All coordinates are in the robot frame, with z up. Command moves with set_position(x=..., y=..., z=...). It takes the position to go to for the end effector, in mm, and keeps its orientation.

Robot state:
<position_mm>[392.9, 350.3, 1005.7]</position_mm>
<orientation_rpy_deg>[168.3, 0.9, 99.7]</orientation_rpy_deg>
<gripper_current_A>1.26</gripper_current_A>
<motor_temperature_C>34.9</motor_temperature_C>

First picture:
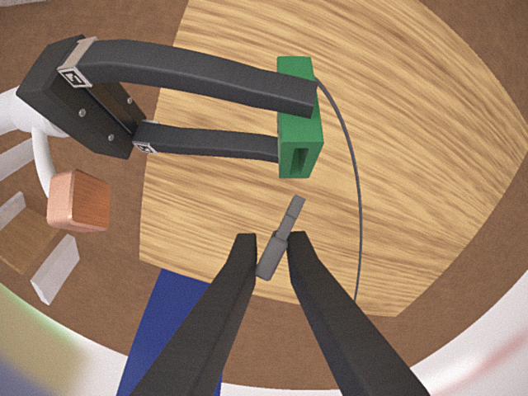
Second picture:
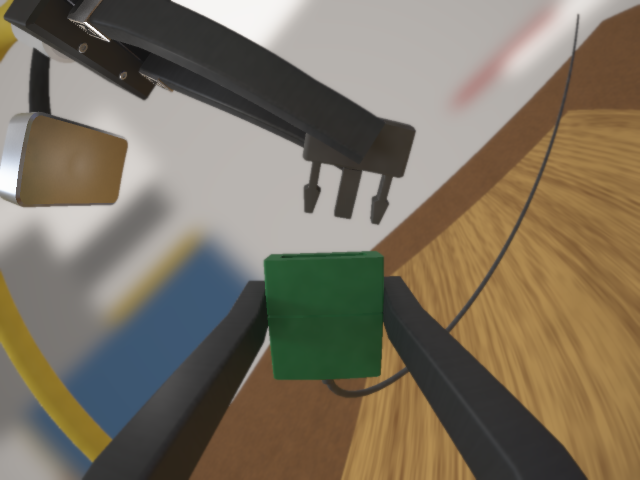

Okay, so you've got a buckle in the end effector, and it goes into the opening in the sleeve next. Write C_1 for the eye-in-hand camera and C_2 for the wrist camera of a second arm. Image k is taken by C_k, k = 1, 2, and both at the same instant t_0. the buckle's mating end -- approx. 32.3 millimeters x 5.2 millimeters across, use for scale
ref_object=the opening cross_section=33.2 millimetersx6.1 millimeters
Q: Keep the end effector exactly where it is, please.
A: set_position(x=392.9, y=350.3, z=1005.7)

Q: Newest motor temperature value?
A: 34.9 C
